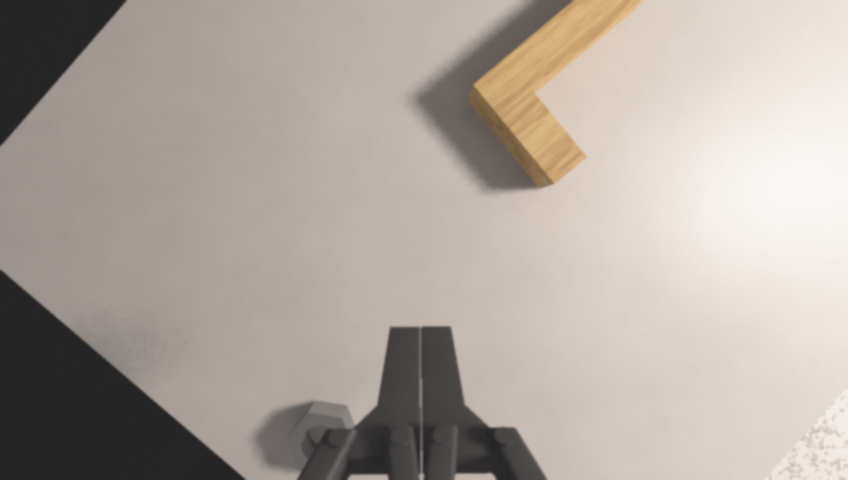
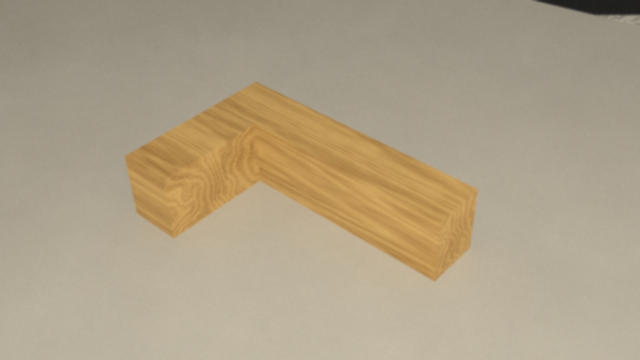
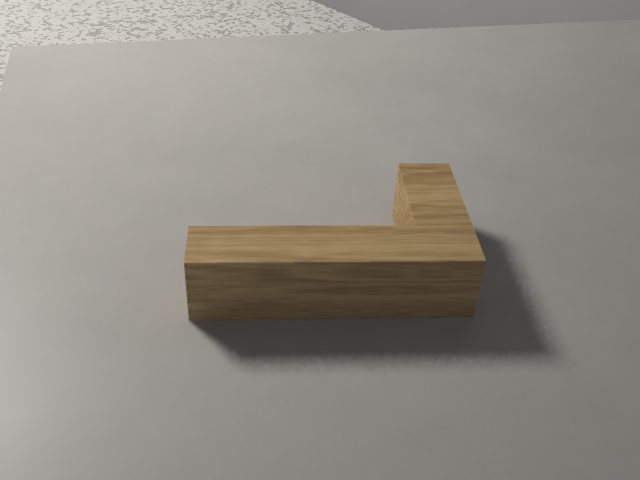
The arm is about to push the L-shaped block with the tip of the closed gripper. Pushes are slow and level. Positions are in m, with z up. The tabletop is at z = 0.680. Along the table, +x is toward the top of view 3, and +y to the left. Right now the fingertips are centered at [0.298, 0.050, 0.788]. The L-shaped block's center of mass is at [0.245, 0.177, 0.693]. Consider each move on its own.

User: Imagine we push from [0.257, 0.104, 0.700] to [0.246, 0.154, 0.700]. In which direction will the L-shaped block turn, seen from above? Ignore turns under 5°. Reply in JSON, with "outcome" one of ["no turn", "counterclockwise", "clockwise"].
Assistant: {"outcome": "no turn"}

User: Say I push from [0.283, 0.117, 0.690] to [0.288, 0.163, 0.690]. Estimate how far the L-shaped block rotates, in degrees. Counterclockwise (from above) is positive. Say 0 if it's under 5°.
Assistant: 25

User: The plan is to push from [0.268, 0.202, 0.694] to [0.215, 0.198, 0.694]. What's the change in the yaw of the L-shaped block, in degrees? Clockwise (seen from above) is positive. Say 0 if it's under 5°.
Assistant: -35

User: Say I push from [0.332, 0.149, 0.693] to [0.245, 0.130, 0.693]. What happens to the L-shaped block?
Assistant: It slides, and turns clockwise by about 30° (seen from above).

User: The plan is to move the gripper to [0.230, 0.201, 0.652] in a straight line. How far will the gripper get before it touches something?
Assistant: About 0.124 m

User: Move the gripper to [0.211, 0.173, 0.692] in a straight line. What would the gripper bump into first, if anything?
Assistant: The L-shaped block

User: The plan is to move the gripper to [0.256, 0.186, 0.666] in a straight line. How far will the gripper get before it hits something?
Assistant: About 0.121 m

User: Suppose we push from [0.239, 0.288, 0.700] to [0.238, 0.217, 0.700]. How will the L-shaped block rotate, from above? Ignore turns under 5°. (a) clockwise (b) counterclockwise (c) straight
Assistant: c

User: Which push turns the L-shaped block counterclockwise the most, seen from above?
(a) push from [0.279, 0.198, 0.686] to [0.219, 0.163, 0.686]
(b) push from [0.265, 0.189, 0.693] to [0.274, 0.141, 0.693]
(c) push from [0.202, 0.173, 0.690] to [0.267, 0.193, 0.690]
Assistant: (a)

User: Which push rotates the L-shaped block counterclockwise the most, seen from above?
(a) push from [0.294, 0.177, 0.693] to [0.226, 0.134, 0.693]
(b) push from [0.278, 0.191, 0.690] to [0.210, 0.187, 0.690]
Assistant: (b)
